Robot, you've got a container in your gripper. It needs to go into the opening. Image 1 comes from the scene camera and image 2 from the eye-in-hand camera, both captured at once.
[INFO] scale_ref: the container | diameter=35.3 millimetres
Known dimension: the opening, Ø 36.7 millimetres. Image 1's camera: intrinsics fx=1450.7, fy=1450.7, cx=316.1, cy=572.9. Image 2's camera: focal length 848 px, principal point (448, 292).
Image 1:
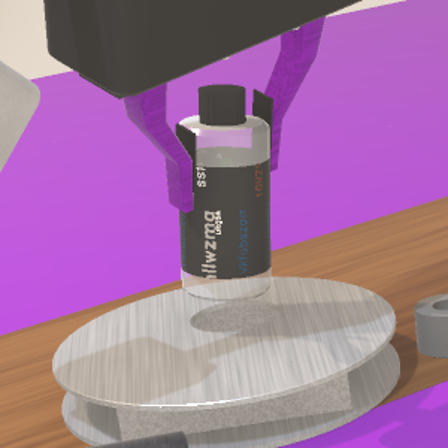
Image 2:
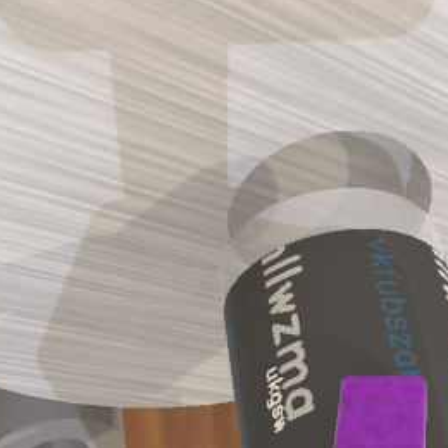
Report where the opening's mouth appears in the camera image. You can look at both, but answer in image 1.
(234, 315)

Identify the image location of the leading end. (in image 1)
(226, 289)

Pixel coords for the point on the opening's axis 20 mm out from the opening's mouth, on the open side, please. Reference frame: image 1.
(227, 267)

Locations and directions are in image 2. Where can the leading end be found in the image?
(329, 252)

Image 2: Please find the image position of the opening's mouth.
(333, 214)

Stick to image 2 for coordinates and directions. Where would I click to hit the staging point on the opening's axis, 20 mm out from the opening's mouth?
(362, 297)

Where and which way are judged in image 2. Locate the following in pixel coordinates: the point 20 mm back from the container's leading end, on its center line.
(352, 357)

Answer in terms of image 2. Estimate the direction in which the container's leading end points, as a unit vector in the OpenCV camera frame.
[-0.25, -0.81, 0.53]

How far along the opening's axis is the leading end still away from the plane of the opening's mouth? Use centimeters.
1.31 cm

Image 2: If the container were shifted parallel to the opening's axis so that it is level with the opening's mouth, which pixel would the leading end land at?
(311, 198)

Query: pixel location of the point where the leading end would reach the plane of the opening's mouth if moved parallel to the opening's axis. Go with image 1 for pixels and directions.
(231, 320)

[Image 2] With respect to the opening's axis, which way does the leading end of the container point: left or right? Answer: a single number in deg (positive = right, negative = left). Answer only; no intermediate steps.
5

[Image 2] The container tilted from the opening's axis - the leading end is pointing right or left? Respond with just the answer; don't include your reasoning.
Right

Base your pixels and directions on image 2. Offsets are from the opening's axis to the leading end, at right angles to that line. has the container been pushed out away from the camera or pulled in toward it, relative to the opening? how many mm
pulled in toward the camera, 5.3 mm

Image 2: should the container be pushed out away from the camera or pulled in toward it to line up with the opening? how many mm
pushed out away from the camera, 5.3 mm

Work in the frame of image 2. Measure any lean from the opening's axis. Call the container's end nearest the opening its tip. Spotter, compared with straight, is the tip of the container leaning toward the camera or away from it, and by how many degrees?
Toward the camera, 5°

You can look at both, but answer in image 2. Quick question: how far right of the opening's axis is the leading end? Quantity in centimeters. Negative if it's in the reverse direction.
-0.27

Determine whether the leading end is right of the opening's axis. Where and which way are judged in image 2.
No

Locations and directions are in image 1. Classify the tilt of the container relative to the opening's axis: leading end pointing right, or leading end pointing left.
Left

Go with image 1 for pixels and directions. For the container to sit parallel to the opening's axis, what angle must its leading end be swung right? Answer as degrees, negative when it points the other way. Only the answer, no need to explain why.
7
